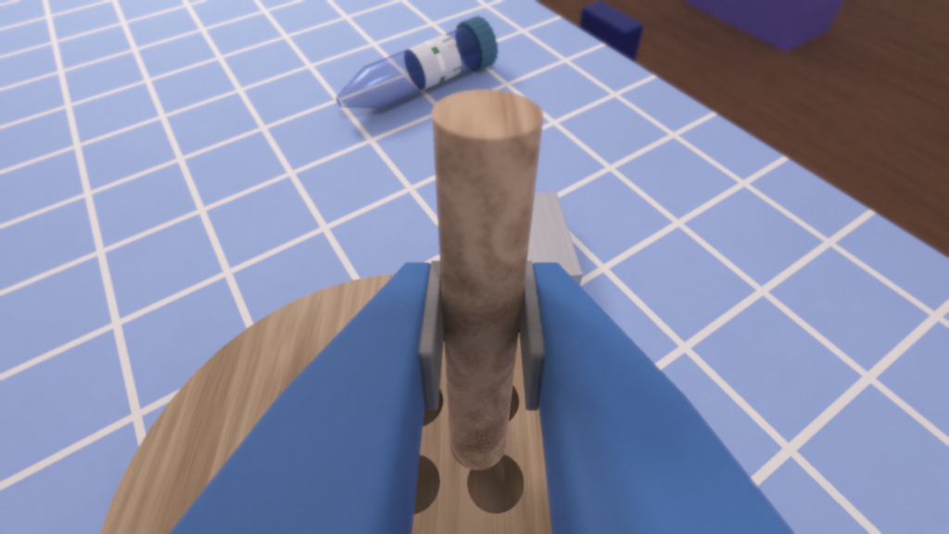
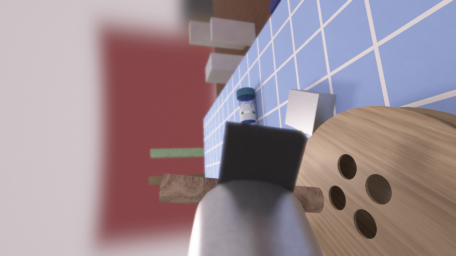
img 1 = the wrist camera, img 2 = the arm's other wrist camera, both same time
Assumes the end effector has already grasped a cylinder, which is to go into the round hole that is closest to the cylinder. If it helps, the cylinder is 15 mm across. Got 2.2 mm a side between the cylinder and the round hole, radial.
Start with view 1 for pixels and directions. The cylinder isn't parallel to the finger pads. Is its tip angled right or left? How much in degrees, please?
Left, 1°

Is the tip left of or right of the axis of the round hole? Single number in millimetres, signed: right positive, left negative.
-4.6

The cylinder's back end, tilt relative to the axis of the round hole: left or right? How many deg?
Right, 3°

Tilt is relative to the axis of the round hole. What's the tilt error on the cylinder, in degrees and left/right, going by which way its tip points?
3° left

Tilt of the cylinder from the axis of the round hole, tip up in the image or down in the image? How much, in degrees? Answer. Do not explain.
Down, 11°

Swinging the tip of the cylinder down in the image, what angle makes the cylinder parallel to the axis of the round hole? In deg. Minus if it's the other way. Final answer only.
-11
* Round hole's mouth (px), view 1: (495, 481)
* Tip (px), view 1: (477, 442)
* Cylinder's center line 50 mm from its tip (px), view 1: (481, 317)
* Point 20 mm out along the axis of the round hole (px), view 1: (495, 466)
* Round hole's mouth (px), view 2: (377, 189)
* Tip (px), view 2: (317, 200)
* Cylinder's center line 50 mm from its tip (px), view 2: (236, 193)
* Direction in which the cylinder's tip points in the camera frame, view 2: [0.99, 0.12, 0.12]
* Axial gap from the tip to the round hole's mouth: 44.2 mm
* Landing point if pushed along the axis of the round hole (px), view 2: (374, 194)
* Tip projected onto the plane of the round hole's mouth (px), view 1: (482, 480)

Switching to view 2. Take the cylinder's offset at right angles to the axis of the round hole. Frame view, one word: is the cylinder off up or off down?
down

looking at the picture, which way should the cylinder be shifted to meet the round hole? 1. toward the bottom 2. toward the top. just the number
2

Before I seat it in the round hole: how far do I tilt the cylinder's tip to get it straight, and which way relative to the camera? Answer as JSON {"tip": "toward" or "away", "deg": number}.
{"tip": "away", "deg": 6}

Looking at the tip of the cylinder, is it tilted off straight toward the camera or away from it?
Toward
